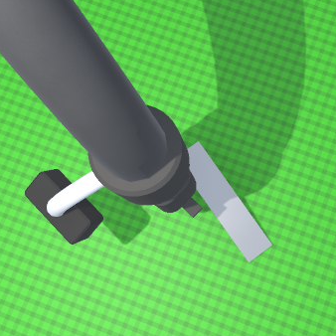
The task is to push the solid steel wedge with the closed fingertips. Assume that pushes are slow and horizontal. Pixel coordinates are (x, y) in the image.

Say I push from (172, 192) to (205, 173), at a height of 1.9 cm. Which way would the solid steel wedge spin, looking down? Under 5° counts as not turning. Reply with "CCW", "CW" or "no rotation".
CW
